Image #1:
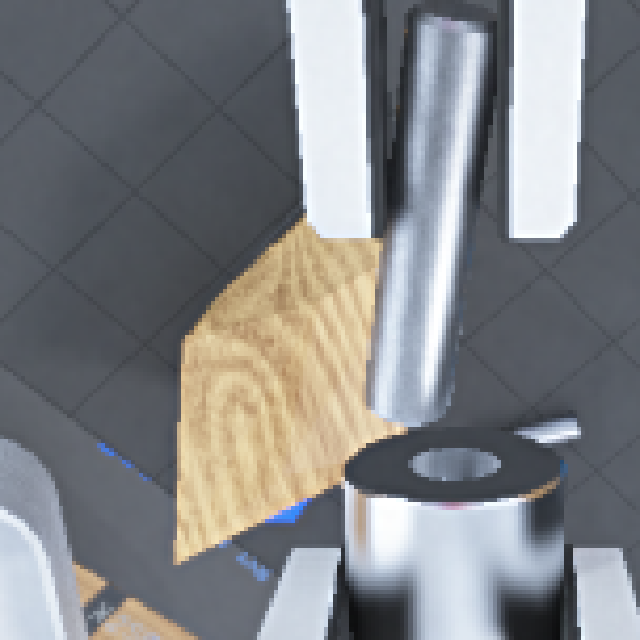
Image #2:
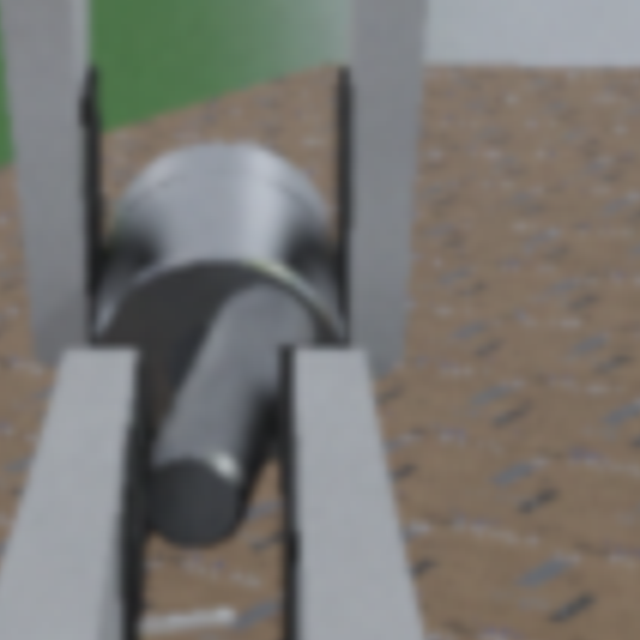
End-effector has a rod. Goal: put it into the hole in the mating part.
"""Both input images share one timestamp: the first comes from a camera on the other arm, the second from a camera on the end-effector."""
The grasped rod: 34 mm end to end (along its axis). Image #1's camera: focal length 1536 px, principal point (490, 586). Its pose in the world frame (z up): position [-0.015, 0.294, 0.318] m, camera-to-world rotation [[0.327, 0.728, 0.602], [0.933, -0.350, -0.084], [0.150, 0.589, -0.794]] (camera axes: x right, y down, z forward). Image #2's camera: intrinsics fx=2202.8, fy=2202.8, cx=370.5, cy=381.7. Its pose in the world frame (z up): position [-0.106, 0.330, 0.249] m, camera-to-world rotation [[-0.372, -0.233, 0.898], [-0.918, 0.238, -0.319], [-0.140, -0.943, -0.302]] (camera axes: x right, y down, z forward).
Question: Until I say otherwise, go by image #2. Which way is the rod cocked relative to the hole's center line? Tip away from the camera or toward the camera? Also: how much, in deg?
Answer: Away, 7.6 deg
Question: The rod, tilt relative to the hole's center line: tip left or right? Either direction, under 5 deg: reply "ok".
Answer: Right
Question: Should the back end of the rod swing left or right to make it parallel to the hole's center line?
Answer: Right
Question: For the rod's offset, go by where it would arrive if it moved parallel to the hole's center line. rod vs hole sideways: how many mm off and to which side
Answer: 3.9 mm, right
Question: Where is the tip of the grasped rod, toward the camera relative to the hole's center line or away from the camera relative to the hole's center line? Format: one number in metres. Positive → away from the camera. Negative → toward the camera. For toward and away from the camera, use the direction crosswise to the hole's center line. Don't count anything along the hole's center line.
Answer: -0.0076
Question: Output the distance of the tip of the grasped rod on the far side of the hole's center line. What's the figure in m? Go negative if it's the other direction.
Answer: -0.0076
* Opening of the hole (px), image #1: (454, 463)
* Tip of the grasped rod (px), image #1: (405, 409)
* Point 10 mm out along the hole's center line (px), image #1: (453, 360)
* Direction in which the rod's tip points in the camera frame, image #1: [-0.15, 0.82, 0.55]
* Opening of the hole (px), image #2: (217, 368)
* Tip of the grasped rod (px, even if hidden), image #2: (266, 330)
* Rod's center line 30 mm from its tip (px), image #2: (199, 480)
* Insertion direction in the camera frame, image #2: [-0.05, -0.47, 0.88]
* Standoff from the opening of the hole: 0.0080 m
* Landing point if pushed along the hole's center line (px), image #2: (266, 285)
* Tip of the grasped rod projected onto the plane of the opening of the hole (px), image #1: (407, 494)
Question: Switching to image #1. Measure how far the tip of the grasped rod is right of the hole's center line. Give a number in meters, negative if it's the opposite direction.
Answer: -0.0043
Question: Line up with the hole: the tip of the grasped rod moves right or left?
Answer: Right
